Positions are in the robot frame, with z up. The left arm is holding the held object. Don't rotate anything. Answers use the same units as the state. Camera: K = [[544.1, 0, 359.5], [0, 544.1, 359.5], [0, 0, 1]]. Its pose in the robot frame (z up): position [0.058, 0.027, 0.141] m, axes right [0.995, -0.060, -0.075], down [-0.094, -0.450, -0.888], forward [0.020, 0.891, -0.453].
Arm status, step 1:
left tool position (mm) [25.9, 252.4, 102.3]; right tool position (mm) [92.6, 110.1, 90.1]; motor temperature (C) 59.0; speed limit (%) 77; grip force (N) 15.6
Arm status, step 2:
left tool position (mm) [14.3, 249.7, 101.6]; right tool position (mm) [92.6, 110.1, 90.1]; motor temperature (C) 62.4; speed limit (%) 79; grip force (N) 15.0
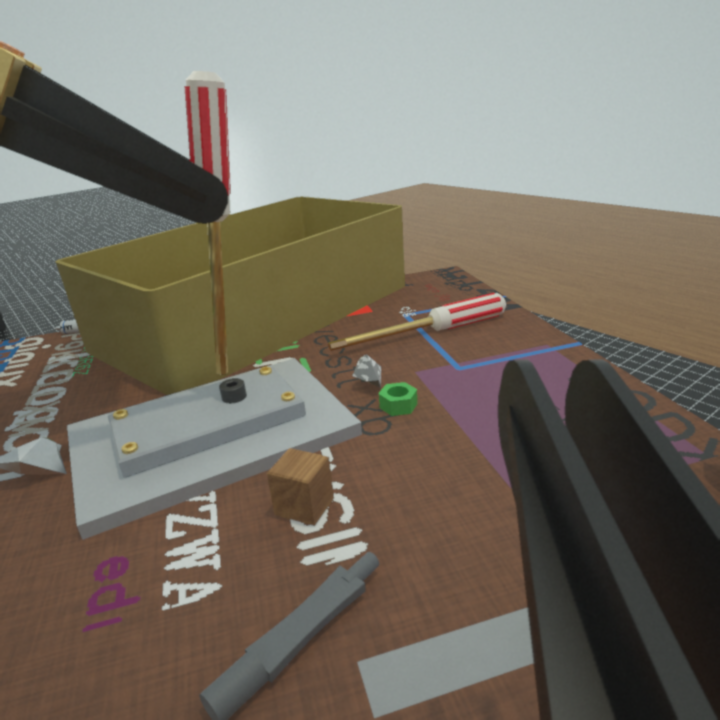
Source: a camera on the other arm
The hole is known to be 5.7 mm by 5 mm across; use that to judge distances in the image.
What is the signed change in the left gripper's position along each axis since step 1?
[-11.6, -2.7, -0.7]
